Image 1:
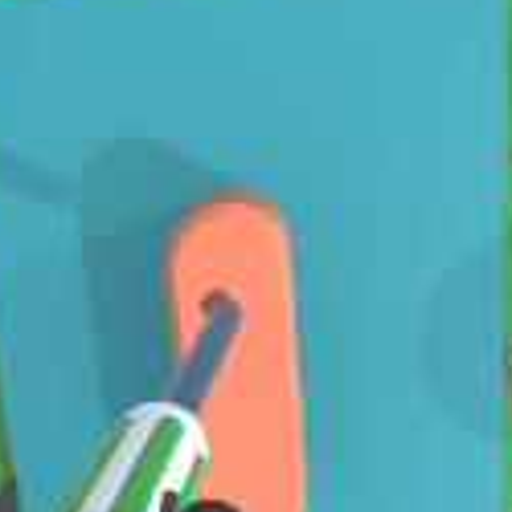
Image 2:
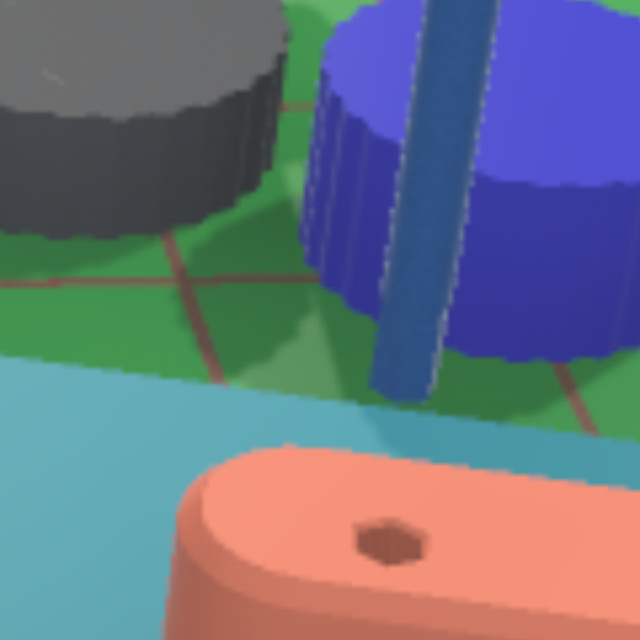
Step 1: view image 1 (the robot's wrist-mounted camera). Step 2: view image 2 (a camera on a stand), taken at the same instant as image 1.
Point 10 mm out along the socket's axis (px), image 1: (212, 316)
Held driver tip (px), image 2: (402, 387)
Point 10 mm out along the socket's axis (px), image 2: (404, 448)
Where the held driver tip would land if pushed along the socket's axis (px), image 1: (230, 299)
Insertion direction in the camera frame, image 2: [-0.11, 0.85, 0.52]
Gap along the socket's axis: 14.2 mm
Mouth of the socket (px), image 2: (390, 541)
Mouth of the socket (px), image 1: (215, 306)
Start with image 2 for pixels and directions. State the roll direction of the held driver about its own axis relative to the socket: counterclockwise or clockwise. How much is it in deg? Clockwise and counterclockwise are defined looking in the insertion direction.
Can't tell exactly from this view: probably between 33.0° clockwise and 2.0° clockwise. A closer look or another angle would help.
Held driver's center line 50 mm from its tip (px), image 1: (193, 380)
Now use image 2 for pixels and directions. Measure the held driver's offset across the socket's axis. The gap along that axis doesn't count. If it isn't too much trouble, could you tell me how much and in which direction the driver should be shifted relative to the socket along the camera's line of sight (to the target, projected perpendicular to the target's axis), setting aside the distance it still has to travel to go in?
3.2 mm toward the camera
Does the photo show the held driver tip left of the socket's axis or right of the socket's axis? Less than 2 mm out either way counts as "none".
none
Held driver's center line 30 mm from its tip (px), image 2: (447, 100)
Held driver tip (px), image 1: (227, 313)
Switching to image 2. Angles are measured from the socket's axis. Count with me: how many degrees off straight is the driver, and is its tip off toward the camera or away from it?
3.7 degrees, away from the camera.
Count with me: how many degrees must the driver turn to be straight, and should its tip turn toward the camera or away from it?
3.7 degrees, toward the camera.
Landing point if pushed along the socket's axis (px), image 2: (381, 519)
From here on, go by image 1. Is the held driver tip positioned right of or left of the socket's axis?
Right
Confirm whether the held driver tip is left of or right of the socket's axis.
Right
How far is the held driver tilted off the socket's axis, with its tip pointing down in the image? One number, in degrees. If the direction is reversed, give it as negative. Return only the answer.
-0.6
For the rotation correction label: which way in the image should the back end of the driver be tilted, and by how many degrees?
Right, 3.7°
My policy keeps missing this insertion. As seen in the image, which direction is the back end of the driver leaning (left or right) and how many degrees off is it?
Left, 3.7 degrees
